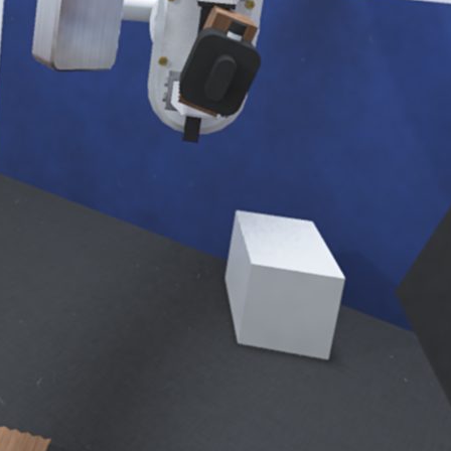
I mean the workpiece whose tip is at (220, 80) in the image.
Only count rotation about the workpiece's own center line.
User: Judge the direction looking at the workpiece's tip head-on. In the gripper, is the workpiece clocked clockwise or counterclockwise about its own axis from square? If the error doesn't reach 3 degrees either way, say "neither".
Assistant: clockwise

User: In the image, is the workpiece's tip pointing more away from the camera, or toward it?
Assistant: toward
